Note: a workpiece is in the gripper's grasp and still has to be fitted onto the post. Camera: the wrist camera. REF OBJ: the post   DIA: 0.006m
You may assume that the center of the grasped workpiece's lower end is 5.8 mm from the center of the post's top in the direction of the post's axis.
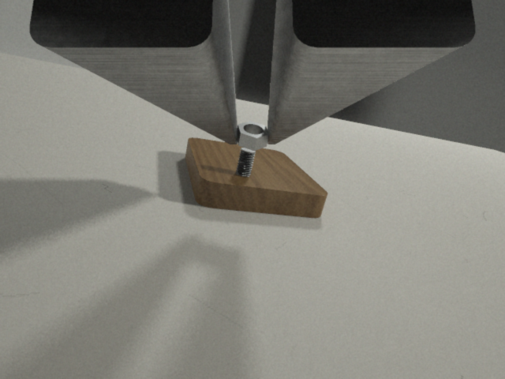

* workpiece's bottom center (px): (251, 142)
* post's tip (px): (248, 149)
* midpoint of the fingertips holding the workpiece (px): (252, 134)
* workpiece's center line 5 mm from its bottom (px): (253, 129)
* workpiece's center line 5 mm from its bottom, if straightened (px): (254, 127)
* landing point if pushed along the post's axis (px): (247, 158)

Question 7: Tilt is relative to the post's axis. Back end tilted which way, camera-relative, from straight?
Toward the camera.

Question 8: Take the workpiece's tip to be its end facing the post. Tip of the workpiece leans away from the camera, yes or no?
Yes

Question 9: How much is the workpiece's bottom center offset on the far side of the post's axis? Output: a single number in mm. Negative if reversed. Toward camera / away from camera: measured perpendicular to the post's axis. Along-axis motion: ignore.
-13.4
